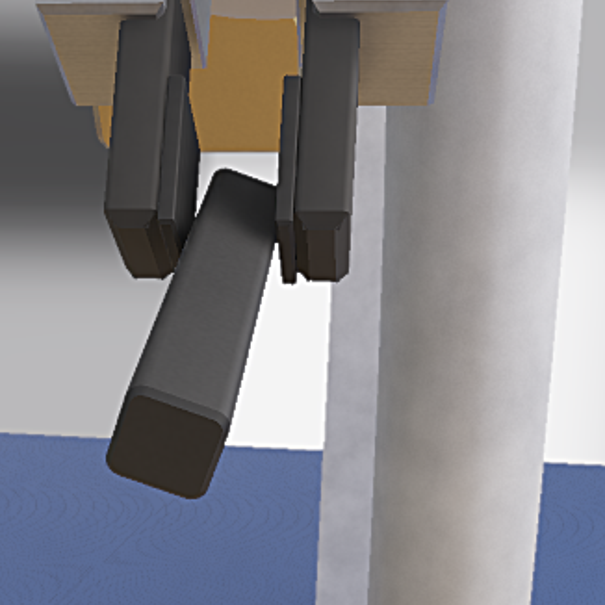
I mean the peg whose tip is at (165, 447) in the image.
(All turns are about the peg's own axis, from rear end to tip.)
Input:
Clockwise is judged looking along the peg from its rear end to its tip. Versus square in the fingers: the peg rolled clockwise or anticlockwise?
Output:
anticlockwise
